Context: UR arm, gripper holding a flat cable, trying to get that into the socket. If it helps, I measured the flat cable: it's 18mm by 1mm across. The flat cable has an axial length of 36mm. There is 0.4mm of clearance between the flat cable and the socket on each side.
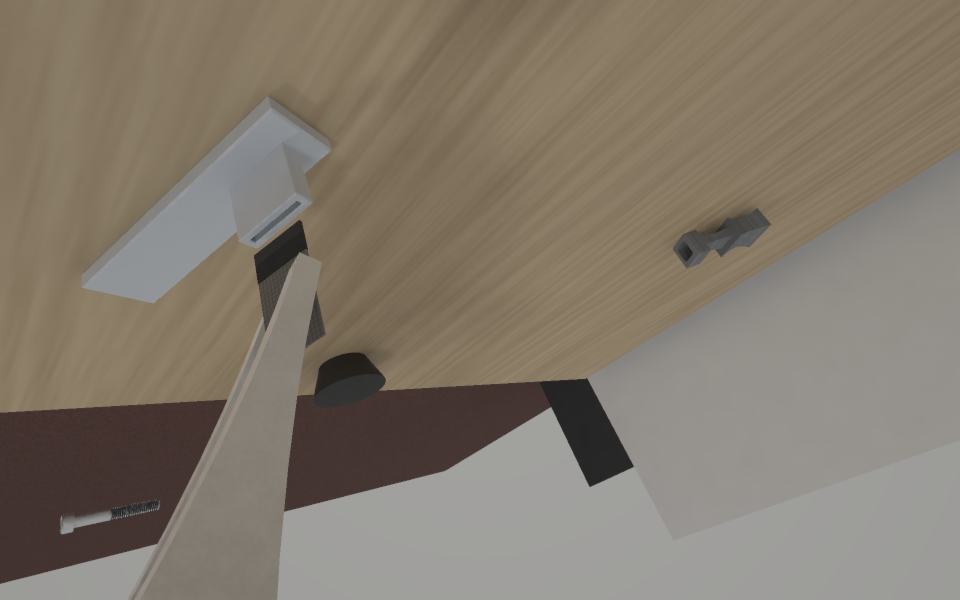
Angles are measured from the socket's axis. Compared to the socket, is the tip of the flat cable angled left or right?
Right.

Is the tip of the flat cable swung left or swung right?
It's swung right.

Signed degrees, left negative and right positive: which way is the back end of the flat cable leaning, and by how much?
-3°

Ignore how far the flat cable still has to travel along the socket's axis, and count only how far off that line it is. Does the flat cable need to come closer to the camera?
Yes.

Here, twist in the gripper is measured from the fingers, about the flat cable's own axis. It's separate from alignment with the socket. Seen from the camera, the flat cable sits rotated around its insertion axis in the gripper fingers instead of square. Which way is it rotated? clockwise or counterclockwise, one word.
clockwise

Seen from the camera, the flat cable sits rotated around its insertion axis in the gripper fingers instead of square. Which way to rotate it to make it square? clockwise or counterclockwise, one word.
counterclockwise
